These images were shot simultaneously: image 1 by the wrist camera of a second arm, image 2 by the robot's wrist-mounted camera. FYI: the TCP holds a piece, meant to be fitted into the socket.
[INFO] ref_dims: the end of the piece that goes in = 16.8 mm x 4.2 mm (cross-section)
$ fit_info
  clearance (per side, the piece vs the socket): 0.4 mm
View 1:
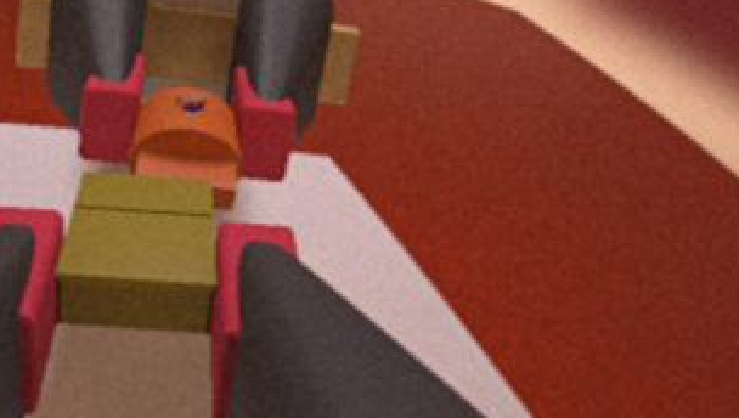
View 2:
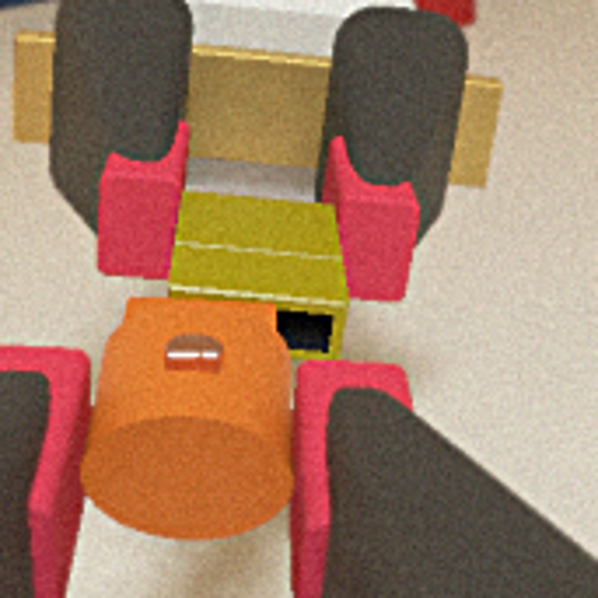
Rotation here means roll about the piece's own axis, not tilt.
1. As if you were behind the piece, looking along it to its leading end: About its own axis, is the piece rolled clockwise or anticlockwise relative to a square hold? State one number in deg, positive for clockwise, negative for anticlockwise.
0
